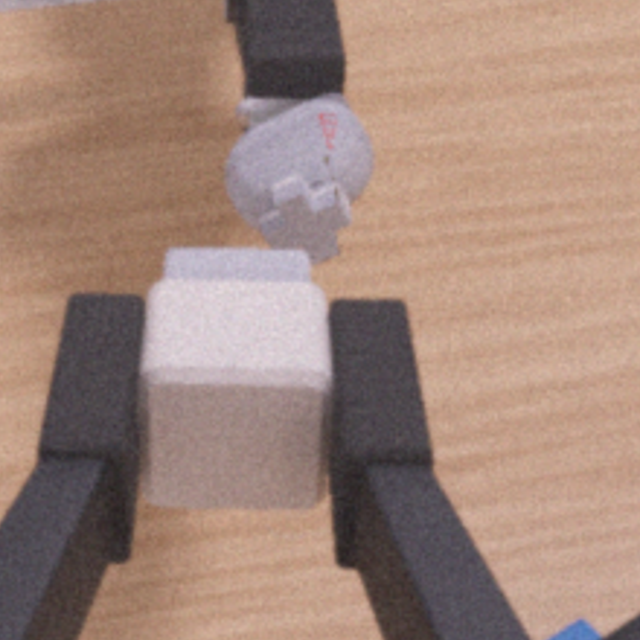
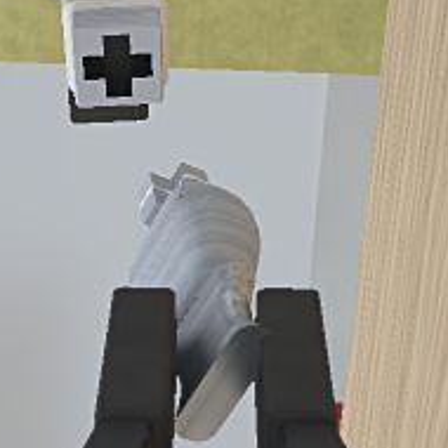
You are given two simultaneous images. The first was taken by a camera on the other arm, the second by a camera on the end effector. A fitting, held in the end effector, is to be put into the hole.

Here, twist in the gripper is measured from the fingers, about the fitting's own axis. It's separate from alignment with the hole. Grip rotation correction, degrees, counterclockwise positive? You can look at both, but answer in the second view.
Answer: +29°

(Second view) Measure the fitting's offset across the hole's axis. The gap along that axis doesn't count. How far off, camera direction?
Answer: 10.3 mm too far from the camera.

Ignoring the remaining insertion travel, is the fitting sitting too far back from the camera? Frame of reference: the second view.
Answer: Yes.

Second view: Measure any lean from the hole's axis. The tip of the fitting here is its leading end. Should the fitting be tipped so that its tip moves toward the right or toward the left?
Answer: Its tip should move toward the right.

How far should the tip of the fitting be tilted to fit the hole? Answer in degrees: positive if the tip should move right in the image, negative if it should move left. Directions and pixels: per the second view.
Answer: +3°

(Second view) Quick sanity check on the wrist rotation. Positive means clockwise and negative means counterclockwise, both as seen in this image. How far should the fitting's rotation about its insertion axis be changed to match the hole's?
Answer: -29°

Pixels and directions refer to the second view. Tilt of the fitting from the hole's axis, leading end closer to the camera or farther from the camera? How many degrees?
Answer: farther, 1 degree
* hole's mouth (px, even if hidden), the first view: [236, 304]
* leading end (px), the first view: [307, 230]
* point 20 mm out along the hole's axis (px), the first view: [237, 212]
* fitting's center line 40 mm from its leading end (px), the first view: [291, 110]
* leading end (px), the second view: [175, 194]
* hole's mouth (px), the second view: [117, 66]
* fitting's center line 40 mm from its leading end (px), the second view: [216, 354]
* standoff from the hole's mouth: 28.3 mm
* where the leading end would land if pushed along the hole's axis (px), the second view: [164, 111]
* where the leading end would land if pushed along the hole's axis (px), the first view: [316, 360]

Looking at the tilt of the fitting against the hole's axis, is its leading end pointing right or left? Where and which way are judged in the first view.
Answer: right

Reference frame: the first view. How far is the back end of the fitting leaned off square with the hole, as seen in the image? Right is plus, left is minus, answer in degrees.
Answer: -2°
